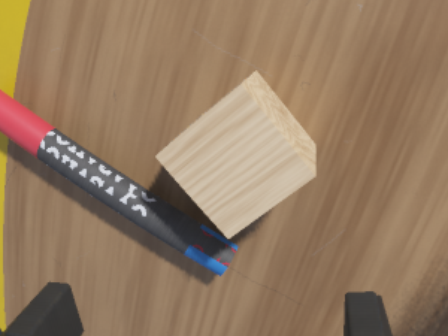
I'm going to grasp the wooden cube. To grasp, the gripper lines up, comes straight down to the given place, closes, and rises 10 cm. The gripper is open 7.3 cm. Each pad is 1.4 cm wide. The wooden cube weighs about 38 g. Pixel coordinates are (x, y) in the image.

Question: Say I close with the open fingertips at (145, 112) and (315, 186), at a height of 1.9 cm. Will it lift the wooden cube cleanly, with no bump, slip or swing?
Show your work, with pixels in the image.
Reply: Way in: clear.
The fingers overlap it by 2.1 cm from their tips.
Width at the pads: 4.6 cm
Once gripped, the pads press on it about 5° from head-on.
Weight: about 38 g
Center of mass: (242, 149), 0.3 cm horizontally from the middle of where it's gripped
The pads can hold that.
Answer: Yes
